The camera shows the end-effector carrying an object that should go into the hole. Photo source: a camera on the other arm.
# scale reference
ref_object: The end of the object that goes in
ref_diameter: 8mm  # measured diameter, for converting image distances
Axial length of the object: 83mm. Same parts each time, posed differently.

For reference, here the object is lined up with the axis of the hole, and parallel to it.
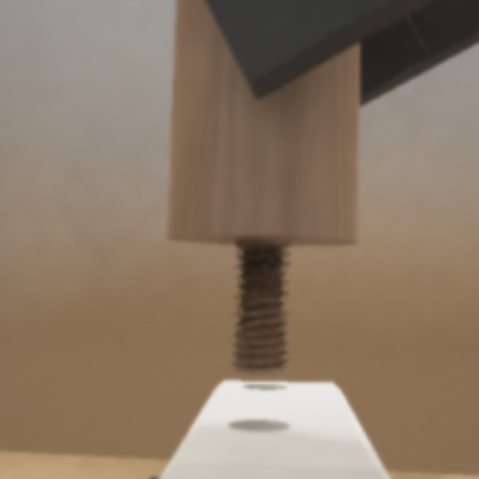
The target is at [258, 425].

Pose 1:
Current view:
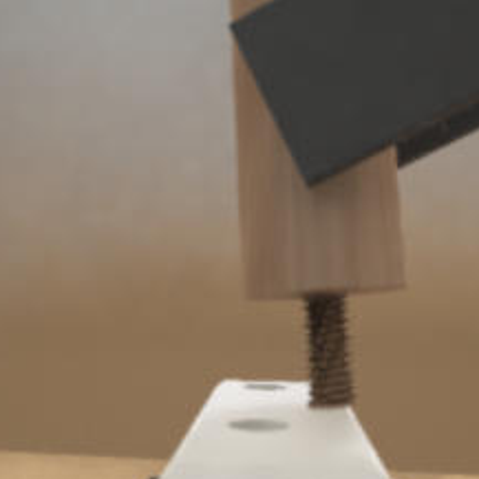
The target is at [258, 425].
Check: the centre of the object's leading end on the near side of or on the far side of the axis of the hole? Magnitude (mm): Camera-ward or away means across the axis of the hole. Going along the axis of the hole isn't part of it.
Far side, 13.8 mm
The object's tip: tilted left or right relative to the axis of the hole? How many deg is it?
Right, 5°
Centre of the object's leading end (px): [332, 406]
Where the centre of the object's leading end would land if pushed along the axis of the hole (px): [332, 410]

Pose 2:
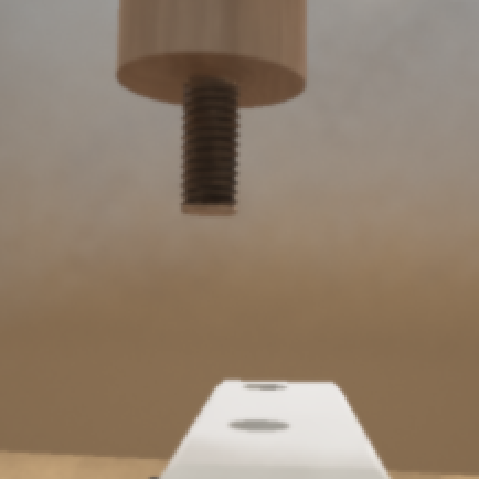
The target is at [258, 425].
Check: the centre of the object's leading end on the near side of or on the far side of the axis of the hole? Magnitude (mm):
Far side, 2.5 mm
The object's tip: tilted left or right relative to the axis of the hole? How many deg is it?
0°
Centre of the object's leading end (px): [209, 213]
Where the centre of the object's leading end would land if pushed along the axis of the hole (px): [205, 421]

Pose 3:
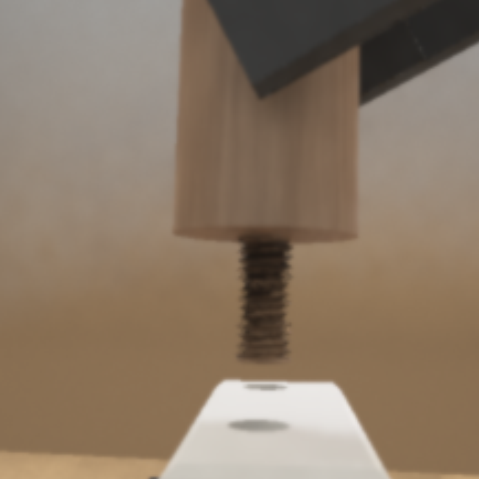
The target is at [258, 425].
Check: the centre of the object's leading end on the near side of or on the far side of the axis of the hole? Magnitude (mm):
Far side, 2.7 mm
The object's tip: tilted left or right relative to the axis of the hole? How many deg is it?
0°
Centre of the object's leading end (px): [263, 361]
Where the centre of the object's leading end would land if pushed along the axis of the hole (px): [261, 421]

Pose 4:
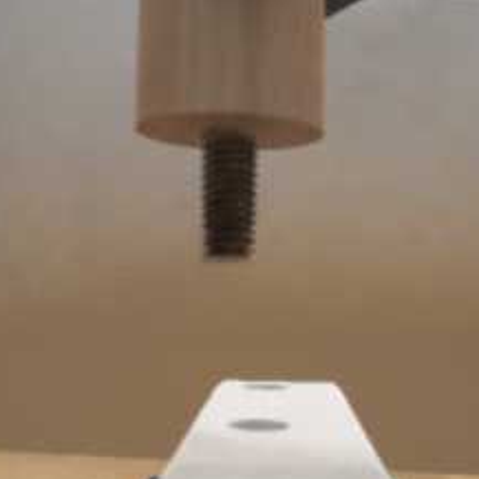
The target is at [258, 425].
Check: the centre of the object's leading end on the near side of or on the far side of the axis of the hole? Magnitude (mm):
Far side, 2.4 mm
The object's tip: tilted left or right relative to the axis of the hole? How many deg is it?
0°
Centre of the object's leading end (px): [227, 263]
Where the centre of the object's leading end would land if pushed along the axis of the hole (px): [224, 421]

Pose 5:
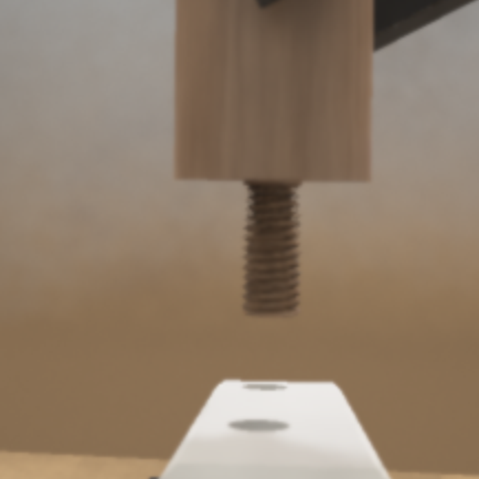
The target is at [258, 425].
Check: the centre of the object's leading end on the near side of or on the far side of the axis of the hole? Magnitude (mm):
Near side, 0.2 mm
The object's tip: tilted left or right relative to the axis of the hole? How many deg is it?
Right, 1°
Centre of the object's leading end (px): [271, 313]
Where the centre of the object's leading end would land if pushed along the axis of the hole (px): [268, 425]

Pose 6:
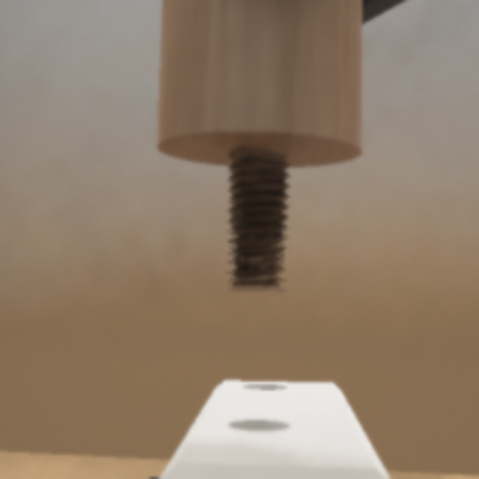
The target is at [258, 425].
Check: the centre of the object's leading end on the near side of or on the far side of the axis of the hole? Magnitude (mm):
Near side, 5.5 mm
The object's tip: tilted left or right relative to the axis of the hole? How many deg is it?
0°
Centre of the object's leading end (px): [256, 291]
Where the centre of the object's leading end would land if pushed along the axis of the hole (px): [253, 433]

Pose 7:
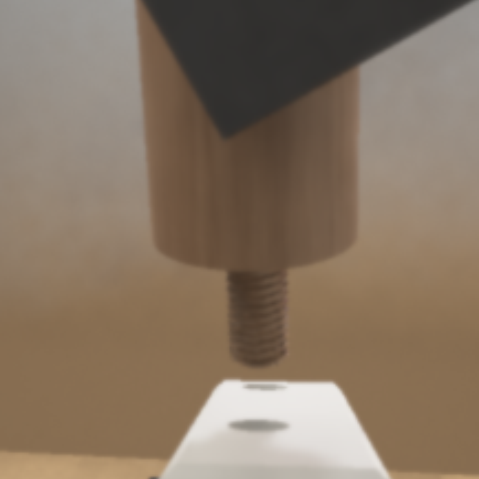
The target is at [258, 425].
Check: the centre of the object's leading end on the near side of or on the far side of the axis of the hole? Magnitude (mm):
0.0 mm
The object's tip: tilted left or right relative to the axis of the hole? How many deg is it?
Right, 3°
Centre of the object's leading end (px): [259, 354]
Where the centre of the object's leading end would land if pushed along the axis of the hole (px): [257, 425]
